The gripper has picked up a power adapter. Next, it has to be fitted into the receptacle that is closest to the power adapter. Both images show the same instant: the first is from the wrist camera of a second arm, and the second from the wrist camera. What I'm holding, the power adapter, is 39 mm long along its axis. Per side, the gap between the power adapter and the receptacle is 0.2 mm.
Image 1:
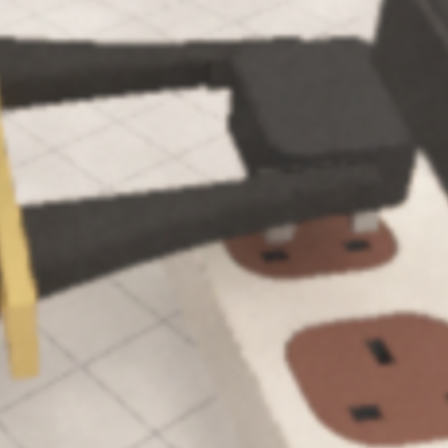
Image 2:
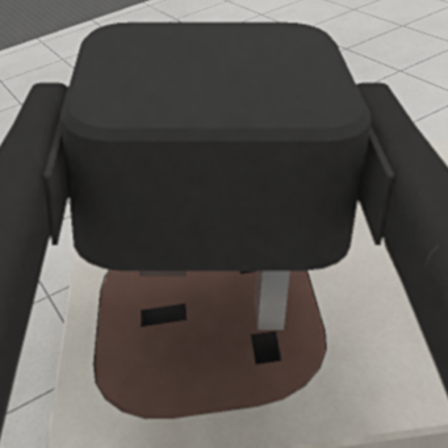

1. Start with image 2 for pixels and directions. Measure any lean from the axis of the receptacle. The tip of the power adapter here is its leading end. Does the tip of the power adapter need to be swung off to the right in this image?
Yes.
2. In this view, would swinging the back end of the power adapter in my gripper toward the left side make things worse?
No
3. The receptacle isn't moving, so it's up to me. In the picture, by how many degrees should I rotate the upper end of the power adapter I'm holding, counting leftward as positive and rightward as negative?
9.4°
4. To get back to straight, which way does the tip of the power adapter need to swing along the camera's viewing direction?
Toward the camera
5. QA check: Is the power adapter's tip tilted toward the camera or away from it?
The tip is tilted 2.4° away from the camera.
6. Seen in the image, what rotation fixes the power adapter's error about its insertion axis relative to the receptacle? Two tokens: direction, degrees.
anticlockwise 1.9
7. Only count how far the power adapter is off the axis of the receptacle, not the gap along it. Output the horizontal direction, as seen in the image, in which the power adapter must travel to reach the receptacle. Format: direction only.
left
